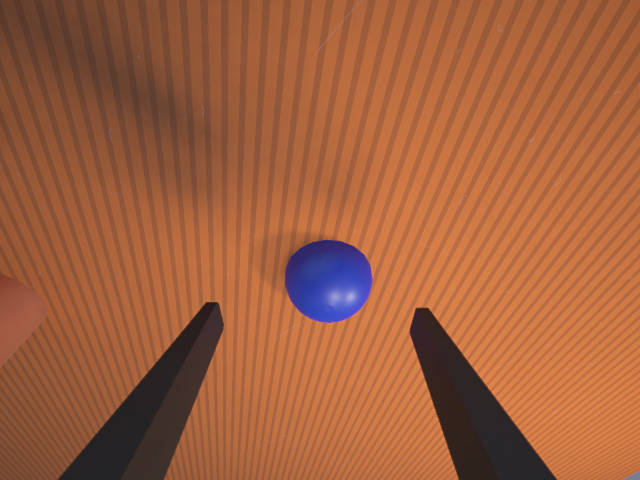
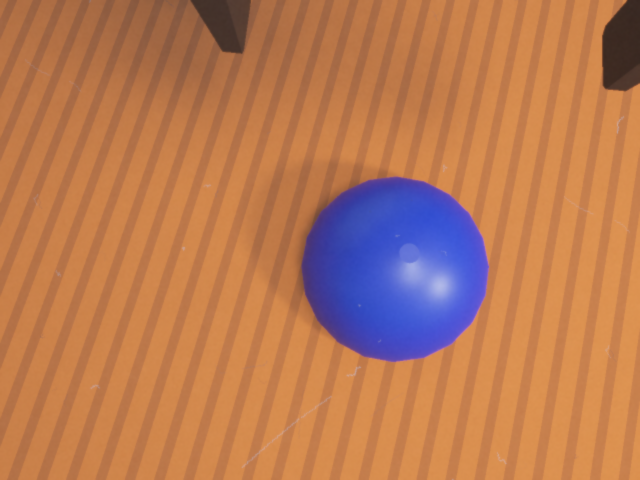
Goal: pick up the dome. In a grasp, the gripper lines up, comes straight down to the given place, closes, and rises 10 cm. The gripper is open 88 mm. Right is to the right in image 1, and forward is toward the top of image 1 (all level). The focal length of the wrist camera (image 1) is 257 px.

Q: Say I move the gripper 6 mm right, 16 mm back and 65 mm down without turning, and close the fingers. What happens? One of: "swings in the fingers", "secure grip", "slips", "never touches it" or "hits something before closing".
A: slips

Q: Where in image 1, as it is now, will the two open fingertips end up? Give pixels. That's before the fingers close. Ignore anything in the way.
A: (265, 261) and (389, 264)

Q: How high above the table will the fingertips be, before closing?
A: 20 mm
